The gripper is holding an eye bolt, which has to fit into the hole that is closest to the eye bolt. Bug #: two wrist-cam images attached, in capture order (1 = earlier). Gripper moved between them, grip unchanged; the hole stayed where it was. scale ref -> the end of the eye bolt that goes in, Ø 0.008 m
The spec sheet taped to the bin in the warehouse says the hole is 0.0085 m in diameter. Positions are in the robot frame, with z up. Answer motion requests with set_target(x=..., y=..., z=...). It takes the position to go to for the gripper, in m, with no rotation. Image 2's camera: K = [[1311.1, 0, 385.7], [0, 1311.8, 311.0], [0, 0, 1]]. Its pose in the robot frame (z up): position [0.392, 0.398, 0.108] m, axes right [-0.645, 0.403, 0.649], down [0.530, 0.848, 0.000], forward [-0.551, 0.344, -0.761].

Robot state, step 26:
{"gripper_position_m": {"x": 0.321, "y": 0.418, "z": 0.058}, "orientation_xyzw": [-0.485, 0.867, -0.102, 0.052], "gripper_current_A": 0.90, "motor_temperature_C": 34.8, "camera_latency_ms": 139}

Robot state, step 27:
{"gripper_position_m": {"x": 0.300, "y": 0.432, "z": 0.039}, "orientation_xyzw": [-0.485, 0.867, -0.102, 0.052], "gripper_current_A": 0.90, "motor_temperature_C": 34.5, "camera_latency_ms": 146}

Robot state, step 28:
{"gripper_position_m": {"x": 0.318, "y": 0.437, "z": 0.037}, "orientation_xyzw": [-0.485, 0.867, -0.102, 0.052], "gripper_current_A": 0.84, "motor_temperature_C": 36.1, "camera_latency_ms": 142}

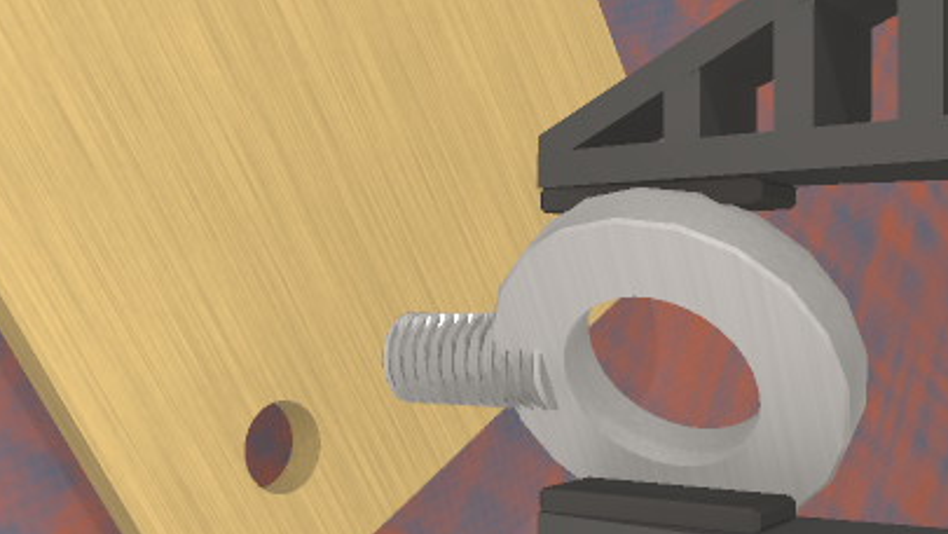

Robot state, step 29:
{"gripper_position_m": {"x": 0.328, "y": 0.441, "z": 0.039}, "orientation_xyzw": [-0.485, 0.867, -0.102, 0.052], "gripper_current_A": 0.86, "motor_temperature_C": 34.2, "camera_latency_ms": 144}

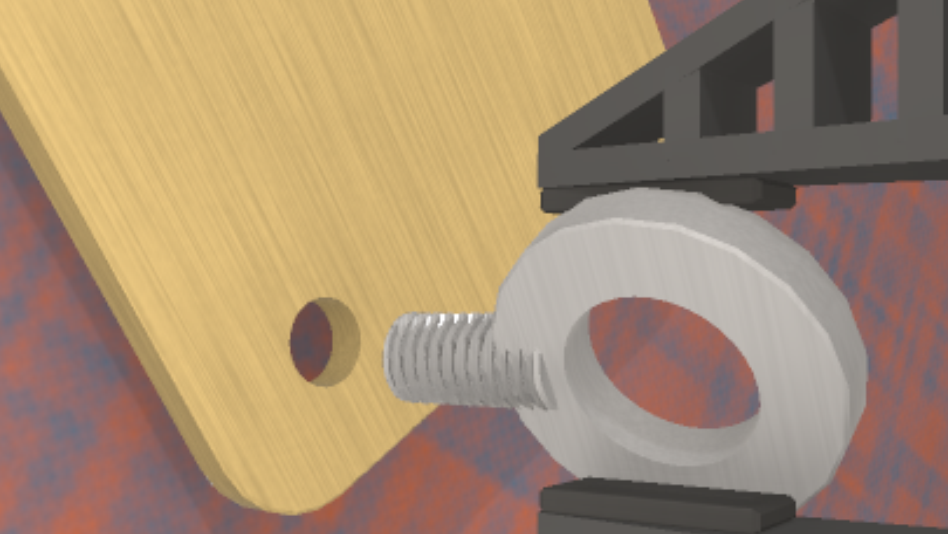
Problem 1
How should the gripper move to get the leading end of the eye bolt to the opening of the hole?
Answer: set_target(x=0.327, y=0.441, z=0.026)
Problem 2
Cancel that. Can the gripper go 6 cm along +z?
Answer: set_target(x=0.328, y=0.441, z=0.099)
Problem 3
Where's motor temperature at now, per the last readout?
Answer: 34.2 C
